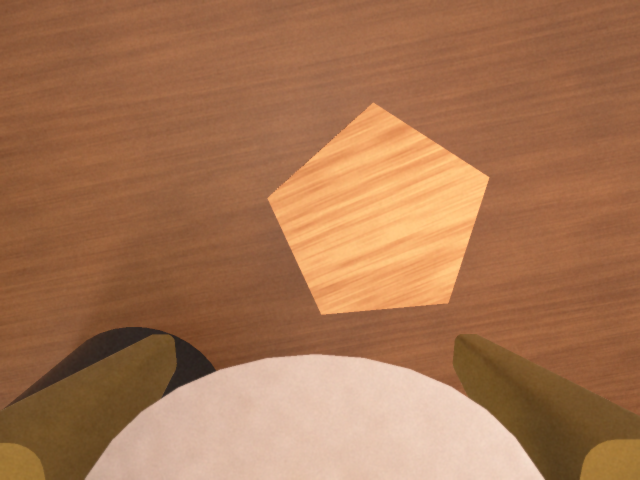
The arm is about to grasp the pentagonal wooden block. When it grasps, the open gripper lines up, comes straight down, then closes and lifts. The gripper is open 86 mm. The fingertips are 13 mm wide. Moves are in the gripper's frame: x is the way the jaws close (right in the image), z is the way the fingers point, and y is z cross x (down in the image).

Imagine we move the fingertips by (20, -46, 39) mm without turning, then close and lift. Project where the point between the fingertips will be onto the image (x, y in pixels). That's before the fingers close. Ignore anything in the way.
(367, 188)

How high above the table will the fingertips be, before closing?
12 mm

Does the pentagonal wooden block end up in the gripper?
Yes.

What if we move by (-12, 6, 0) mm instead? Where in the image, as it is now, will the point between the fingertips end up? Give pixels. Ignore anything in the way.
(275, 368)

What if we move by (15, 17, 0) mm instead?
(361, 399)
